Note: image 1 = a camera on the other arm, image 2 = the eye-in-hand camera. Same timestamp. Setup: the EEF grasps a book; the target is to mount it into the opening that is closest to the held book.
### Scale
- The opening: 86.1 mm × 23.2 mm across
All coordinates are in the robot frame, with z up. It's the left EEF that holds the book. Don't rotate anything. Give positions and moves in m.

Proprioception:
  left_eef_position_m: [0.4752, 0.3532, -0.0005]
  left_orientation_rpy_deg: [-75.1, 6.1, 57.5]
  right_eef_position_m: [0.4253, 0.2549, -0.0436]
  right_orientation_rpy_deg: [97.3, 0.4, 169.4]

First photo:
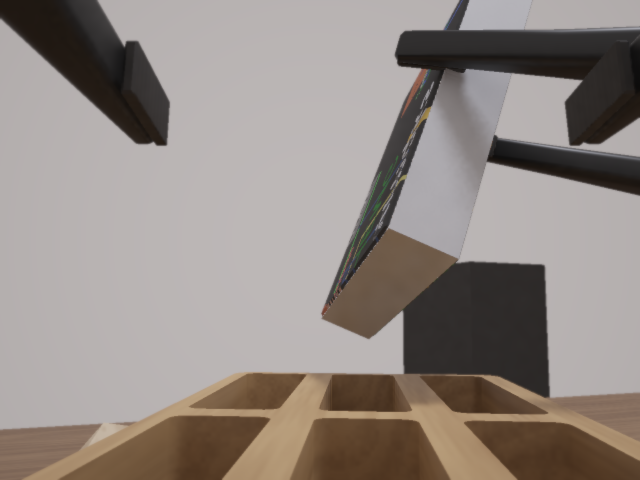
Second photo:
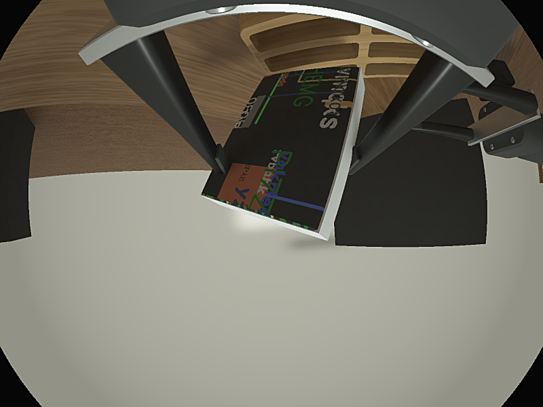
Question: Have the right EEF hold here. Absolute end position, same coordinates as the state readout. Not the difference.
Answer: [0.4253, 0.2549, -0.0436]
